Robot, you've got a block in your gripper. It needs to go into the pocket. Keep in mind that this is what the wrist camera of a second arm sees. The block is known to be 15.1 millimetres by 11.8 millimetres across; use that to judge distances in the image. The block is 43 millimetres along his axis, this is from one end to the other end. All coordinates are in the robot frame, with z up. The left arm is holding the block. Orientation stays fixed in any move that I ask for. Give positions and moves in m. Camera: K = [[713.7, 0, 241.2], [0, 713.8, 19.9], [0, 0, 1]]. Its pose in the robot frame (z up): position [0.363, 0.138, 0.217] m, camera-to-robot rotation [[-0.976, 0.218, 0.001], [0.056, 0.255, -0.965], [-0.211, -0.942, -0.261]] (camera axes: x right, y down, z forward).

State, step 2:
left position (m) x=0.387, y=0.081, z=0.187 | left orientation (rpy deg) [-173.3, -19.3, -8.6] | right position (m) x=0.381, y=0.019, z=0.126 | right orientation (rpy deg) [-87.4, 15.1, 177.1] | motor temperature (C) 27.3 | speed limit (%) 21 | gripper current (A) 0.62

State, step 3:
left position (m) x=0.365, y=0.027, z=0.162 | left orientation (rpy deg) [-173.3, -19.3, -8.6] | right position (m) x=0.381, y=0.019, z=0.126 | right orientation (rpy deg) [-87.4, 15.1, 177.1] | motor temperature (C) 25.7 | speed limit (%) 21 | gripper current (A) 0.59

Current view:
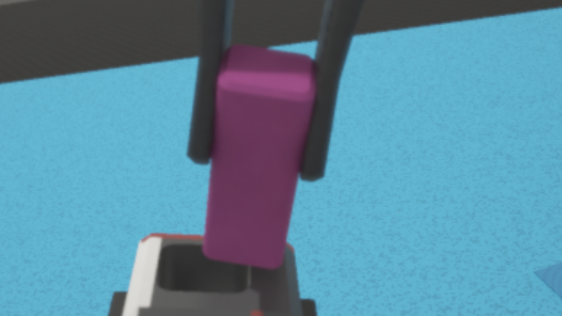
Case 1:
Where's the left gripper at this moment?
x=0.365, y=0.027, z=0.162

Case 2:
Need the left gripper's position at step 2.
x=0.387, y=0.081, z=0.187
